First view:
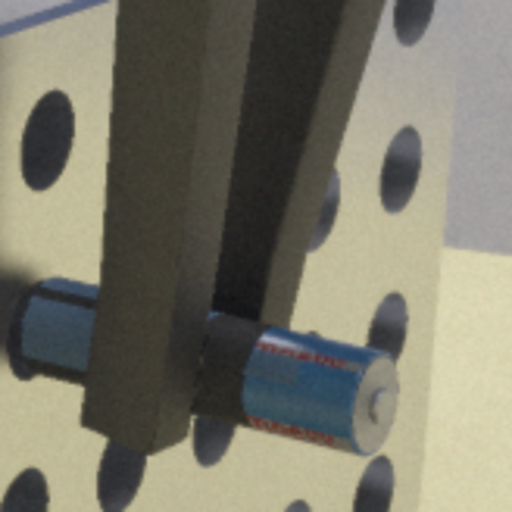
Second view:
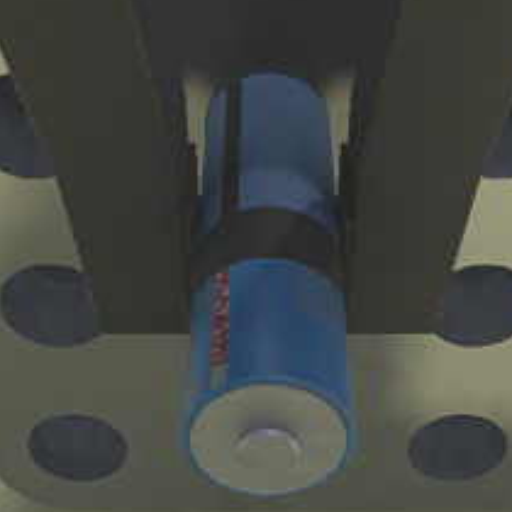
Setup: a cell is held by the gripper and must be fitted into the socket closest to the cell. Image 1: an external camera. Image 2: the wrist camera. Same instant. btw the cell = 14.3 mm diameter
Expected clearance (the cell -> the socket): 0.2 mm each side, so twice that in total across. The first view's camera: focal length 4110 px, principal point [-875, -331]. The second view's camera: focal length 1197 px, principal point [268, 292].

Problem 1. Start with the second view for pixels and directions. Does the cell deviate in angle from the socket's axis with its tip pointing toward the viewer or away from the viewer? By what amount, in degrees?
2° away
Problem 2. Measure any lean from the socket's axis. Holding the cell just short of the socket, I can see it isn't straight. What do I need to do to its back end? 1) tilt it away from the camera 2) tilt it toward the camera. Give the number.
1
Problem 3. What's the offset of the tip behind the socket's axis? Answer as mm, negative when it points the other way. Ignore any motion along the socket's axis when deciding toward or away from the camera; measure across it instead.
-1
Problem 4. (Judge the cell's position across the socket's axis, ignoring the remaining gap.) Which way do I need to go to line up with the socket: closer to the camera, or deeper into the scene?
Deeper into the scene.
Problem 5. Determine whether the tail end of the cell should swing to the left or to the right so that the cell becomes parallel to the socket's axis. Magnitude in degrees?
0°
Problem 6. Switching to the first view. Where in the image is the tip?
[46, 325]
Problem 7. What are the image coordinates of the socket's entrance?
[34, 330]
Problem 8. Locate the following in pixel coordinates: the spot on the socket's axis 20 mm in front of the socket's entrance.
[160, 366]
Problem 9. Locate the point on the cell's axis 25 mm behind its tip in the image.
[206, 363]
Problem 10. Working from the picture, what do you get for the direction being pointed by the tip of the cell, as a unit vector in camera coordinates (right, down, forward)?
[-0.73, -0.10, 0.68]
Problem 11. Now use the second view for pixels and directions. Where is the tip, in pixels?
[268, 127]
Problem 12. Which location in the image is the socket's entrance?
[267, 127]
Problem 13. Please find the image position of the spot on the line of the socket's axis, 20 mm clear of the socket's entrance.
[267, 234]
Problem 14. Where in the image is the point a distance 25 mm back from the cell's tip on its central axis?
[268, 258]
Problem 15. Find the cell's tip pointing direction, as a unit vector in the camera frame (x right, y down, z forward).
[0.00, -0.63, 0.78]
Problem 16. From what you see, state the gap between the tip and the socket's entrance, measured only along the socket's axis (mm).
2
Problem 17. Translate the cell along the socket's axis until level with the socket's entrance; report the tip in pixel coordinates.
[268, 118]
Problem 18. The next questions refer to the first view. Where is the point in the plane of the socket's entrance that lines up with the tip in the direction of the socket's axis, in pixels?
[35, 322]
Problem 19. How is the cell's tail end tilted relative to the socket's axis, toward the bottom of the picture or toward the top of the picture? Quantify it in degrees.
2° up
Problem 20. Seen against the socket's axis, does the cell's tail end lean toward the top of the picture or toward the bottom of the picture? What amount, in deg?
2° up
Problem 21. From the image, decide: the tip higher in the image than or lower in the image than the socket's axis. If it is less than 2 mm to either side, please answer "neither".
neither
